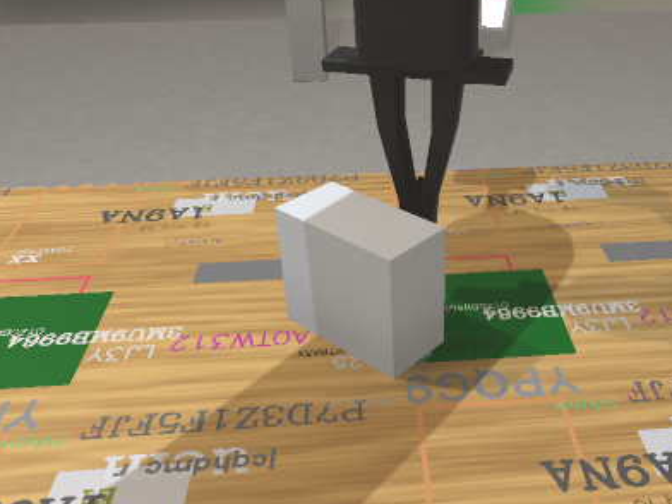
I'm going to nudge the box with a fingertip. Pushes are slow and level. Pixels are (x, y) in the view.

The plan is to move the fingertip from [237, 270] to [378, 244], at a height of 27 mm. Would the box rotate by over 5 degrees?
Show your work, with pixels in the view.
In the view, it goes mostly right.
The center of mass is at [361, 276]. Projected to the push's height, it's at [361, 285].
The push's line passes above the center of mass.
Pushing right, above the center of mass, turns it clockwise.
Answer: Yes.
